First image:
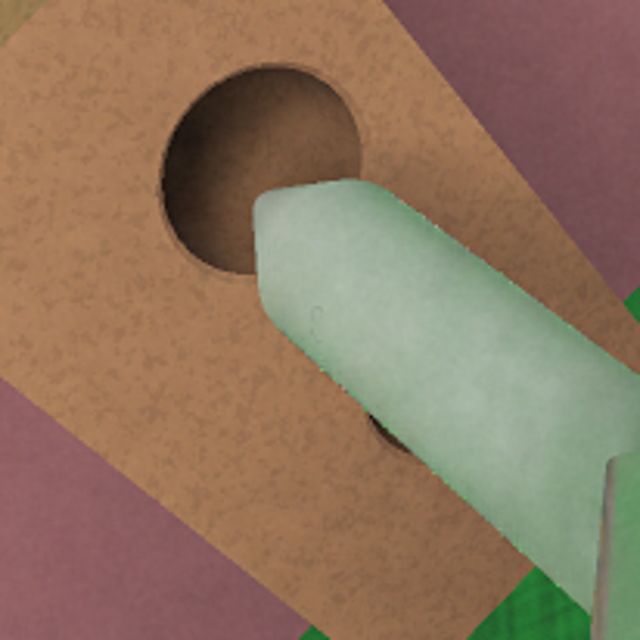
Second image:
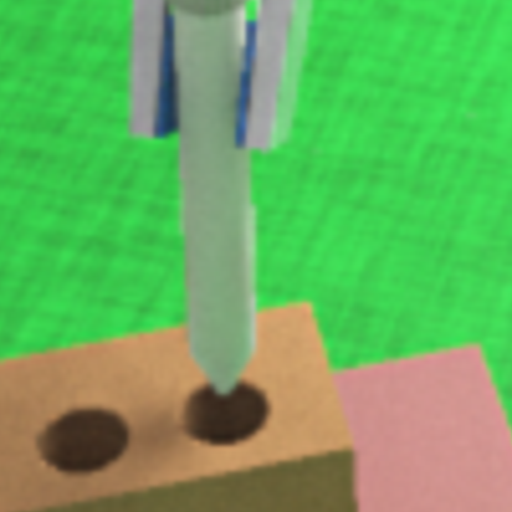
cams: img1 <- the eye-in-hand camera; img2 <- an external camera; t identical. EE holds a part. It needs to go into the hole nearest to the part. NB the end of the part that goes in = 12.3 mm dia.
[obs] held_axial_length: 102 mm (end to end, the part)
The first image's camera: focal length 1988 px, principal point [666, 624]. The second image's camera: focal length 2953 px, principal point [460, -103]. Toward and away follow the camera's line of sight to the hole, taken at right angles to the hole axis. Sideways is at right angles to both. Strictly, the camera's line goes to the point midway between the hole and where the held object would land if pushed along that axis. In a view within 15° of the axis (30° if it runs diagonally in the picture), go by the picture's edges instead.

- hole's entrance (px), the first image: [268, 176]
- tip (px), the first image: [272, 209]
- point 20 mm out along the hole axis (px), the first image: [395, 285]
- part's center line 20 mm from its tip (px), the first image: [400, 315]
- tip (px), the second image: [223, 388]
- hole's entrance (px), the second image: [224, 411]
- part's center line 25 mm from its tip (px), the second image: [220, 289]
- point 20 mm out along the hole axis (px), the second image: [217, 332]
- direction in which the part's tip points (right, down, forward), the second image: [-0.02, 0.81, 0.59]
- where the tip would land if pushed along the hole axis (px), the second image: [225, 404]
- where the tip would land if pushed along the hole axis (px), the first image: [247, 188]
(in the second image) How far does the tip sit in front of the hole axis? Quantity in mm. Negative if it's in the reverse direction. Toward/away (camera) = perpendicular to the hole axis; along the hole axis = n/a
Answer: -2
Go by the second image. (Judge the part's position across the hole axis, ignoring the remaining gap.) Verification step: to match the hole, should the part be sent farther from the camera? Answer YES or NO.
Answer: NO
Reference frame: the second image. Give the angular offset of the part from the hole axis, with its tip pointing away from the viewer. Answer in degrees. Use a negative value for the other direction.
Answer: +1
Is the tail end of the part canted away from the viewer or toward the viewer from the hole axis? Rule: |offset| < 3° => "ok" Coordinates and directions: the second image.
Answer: ok
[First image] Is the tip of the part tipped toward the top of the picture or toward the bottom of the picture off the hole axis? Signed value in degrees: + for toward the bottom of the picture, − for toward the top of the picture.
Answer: +1
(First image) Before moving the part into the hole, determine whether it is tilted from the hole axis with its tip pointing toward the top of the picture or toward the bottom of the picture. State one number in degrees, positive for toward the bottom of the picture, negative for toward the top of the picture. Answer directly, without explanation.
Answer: +1
